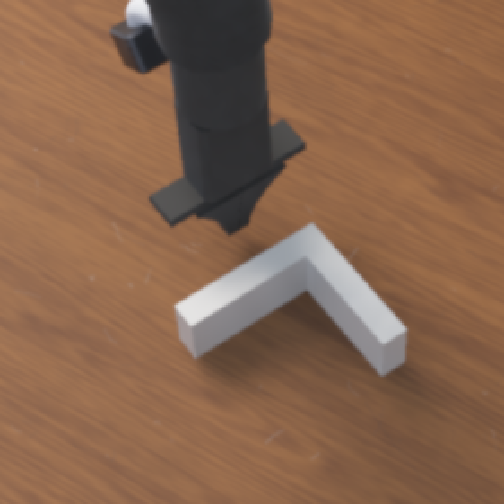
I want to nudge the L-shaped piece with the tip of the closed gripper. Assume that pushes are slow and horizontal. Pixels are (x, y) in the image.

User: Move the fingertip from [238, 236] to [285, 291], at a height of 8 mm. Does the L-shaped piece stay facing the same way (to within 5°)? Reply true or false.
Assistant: true
